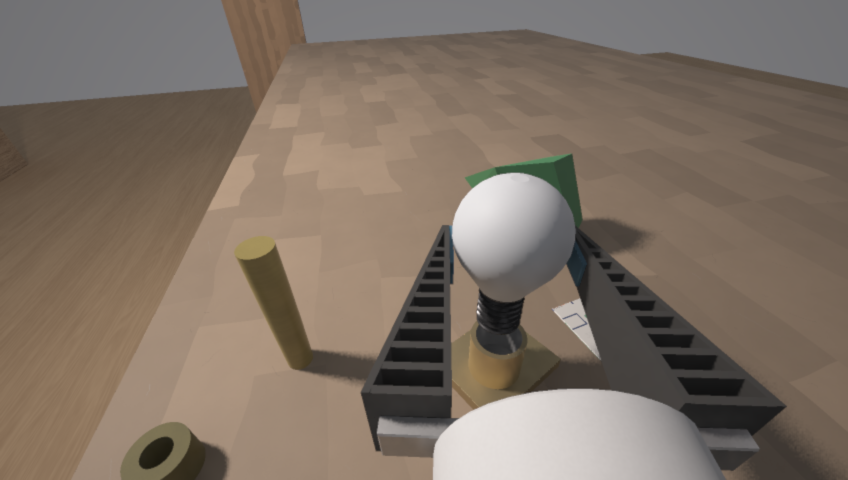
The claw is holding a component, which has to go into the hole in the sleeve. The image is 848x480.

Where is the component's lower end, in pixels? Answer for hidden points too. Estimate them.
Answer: (497, 319)

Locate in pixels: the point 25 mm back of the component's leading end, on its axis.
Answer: (502, 287)

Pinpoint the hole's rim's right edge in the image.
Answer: (522, 340)

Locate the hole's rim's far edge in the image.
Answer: (501, 318)

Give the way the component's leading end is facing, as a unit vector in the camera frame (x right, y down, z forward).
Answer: [0.00, 0.83, 0.55]

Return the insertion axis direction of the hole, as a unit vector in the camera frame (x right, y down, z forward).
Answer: [0.03, 0.79, 0.61]

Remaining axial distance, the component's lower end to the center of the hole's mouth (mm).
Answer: 7.2 mm

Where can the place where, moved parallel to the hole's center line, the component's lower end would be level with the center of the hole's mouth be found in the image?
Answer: (496, 327)

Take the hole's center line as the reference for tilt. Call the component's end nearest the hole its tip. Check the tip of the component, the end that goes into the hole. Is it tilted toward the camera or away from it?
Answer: Toward the camera

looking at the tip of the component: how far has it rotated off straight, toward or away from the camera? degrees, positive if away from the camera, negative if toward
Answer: -4°

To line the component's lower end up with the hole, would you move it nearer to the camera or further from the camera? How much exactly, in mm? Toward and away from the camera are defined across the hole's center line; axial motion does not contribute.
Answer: 5.4 mm nearer
